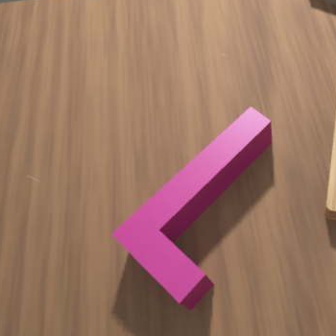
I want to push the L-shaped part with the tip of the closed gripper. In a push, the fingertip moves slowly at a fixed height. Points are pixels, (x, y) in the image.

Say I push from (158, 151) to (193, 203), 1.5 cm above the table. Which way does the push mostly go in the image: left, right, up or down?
down

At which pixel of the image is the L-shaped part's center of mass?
(196, 202)

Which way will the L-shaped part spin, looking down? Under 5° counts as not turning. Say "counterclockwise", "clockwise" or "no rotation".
no rotation
